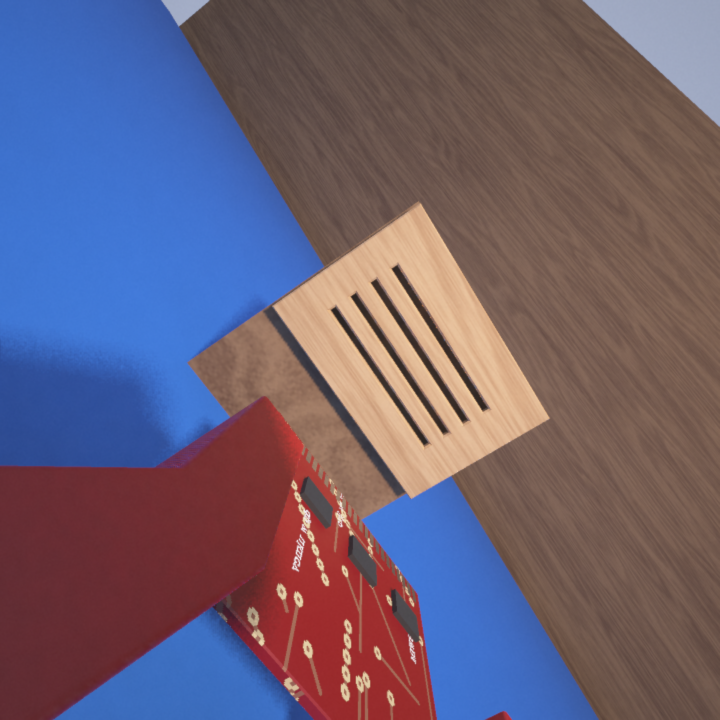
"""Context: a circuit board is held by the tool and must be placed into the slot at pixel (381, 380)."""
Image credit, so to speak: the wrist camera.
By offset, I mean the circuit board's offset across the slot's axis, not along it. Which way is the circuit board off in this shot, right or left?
It's off to the left.

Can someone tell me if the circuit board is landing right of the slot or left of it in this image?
It's landing left of it.

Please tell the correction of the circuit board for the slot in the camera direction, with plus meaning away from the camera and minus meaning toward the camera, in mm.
-14.7 mm

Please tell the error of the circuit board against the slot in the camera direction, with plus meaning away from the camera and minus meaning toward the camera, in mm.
+14.7 mm

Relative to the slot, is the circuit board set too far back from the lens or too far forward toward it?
Too far back from the lens, 14.7 mm.
